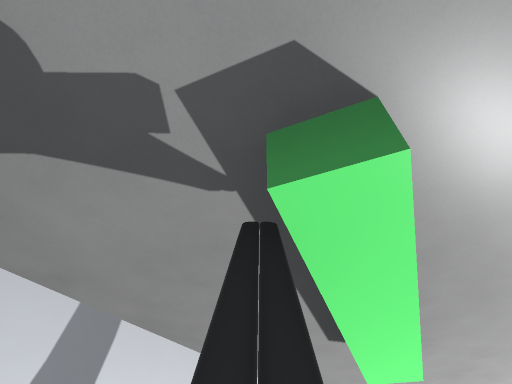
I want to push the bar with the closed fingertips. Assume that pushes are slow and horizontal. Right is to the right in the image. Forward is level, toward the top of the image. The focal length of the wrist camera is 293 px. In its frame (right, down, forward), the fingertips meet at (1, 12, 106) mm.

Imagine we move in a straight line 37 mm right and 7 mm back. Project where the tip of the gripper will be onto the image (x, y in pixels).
(358, 238)

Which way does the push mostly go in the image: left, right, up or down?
right

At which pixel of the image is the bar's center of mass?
(370, 298)

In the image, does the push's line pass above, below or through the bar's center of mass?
Above it

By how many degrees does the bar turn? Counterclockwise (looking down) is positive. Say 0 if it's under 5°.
-14
